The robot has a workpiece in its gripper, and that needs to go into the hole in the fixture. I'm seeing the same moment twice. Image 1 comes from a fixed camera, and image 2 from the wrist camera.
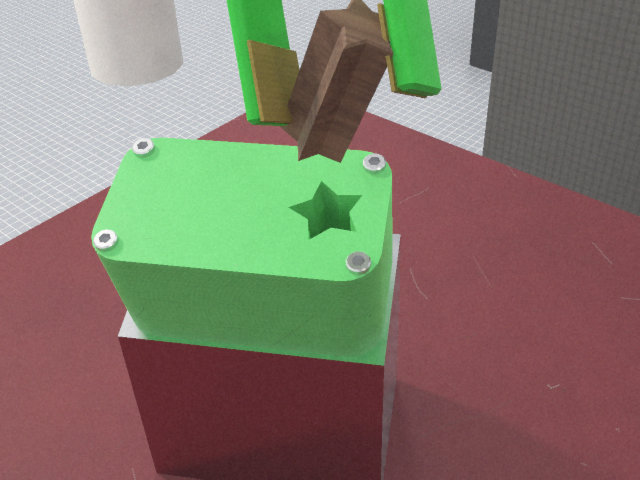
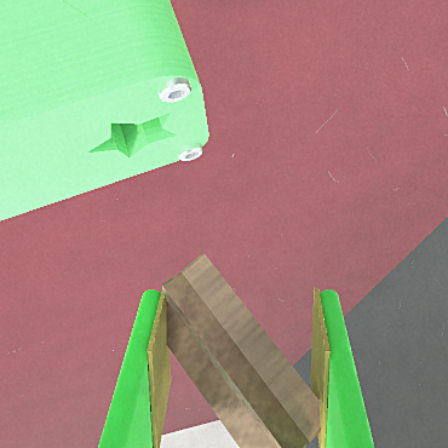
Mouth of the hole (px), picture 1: [327, 210]
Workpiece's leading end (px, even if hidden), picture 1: [314, 139]
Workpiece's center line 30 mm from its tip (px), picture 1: [352, 49]
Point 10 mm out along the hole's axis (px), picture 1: [324, 186]
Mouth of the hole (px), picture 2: [135, 136]
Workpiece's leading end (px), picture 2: [176, 279]
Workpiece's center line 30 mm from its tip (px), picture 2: [274, 409]
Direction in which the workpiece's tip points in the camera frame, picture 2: [-0.65, -0.70, 0.32]
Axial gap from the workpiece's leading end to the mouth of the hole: 31.3 mm
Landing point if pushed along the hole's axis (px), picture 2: [137, 143]
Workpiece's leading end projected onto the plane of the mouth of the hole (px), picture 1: [324, 220]

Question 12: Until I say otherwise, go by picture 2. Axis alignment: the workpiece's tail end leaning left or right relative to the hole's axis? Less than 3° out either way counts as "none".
Right

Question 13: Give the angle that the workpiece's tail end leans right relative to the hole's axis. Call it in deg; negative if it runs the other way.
20

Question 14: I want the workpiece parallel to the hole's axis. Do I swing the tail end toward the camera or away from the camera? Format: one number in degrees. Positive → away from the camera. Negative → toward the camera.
-1

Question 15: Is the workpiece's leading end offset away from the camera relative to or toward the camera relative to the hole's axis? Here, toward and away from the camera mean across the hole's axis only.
Away
